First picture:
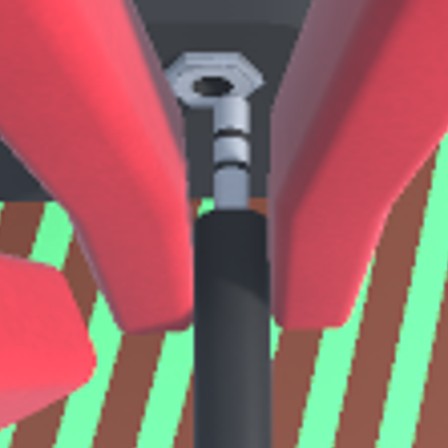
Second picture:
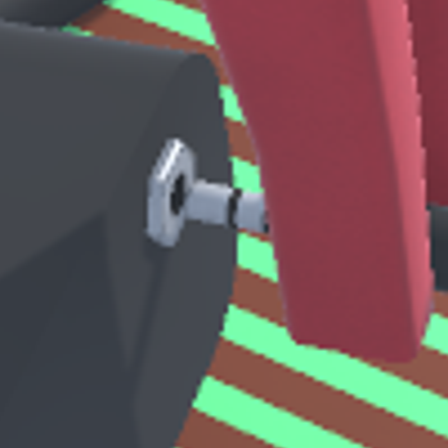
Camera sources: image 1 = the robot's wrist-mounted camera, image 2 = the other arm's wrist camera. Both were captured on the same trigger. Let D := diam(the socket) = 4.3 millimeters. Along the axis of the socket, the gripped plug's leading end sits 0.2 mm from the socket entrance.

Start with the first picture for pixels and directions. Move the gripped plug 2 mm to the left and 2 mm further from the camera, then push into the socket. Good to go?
Not yet. That move goes the wrong way. Move the gripped plug 2 mm to the left and 2 mm nearer to the camera. Then push it straight in.
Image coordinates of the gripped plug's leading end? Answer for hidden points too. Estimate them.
(230, 99)
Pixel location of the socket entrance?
(212, 86)
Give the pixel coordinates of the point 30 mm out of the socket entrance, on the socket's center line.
(220, 363)
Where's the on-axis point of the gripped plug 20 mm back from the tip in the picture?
(231, 278)
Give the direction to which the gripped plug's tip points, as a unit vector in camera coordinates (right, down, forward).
[-0.03, -0.95, 0.32]
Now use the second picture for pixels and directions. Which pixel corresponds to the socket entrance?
(178, 194)
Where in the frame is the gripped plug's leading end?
(189, 198)
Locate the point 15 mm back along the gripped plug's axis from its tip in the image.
(344, 229)
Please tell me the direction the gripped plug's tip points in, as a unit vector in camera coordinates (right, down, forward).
[-0.95, -0.18, 0.27]
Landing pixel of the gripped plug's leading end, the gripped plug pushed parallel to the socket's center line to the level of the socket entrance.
(187, 198)
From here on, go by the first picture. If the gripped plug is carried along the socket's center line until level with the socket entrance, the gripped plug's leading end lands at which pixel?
(230, 98)
